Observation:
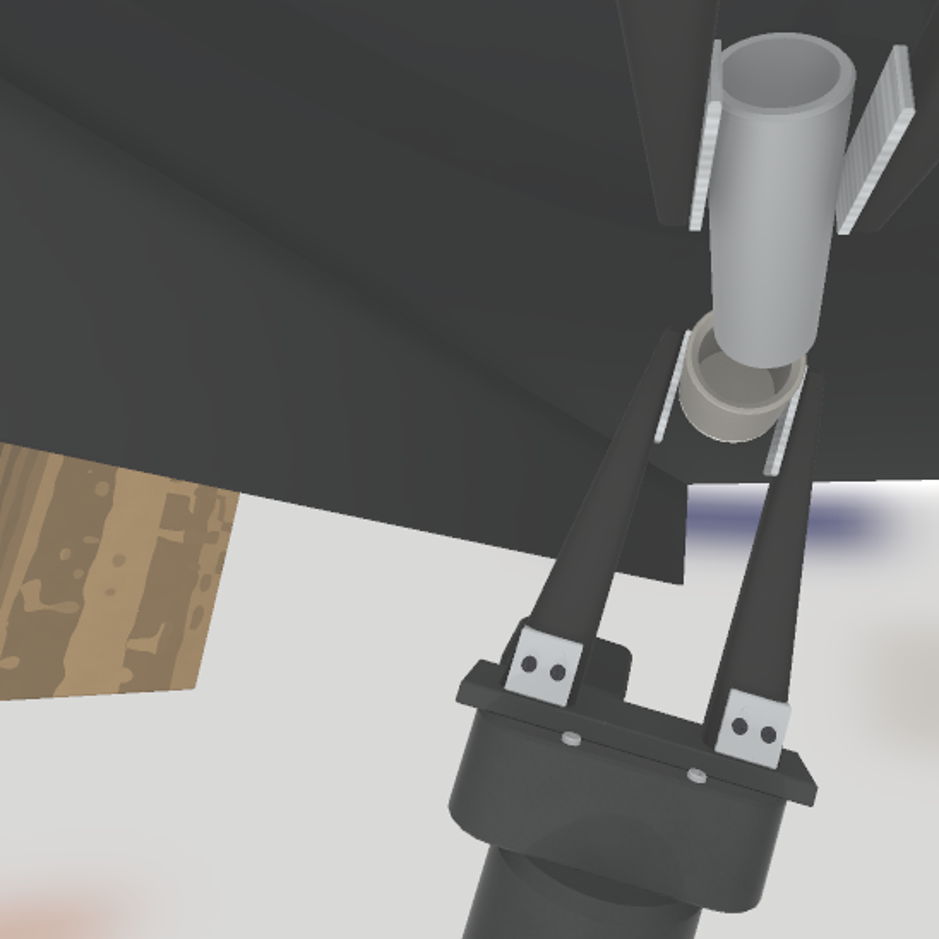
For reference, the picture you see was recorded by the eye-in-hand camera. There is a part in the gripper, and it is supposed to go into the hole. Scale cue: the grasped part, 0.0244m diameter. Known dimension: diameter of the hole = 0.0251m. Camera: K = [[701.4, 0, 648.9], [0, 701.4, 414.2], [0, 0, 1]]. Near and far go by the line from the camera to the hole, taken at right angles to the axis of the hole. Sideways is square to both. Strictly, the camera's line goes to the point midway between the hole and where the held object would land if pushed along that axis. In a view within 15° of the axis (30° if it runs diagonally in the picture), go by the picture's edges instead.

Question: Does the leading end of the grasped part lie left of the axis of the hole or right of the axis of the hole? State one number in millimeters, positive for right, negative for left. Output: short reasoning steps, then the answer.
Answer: Leading end at (765, 327), hole at (746, 356)
Gap along the axis ≈ 18.2 mm
Pushed straight in, it lands at (752, 356)
Its miss has a component of 5.5 px right
Scale that way ≈ 3.81 px/mm
Offset = 5.5 / 3.81 = 1.4 mm
Final answer: +1.4
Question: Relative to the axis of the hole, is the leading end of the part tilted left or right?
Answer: Right
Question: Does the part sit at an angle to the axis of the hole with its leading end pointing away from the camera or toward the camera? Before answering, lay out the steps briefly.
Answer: Leading end at (765, 327)
50 mm back along its center line: (774, 148)
If it were straight, that would be at (818, 205)
The difference has a component of 45.3 px away from the camera
At about 4.82 px/mm, that's 45.3 / 4.82 = 9.4 mm
Its tail end leans asin(9.4 / 50) = 11° that way, so its leading end points toward the camera
Final answer: Toward
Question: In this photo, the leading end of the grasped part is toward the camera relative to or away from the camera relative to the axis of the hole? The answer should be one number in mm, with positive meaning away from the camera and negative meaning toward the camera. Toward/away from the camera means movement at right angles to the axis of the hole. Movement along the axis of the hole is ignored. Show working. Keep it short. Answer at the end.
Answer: Leading end at (765, 327), hole at (746, 356)
Gap along the axis ≈ 18.2 mm
Pushed straight in, it lands at (752, 356)
Its miss has a component of 2.4 px away from the camera
Scale that way ≈ 3.49 px/mm
Offset = 2.4 / 3.49 = 0.7 mm
Final answer: +0.7
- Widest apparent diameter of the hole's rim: 95 px
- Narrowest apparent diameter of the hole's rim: 87 px
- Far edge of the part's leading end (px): (782, 291)
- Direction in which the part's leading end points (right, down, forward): [0.10, 0.54, 0.84]
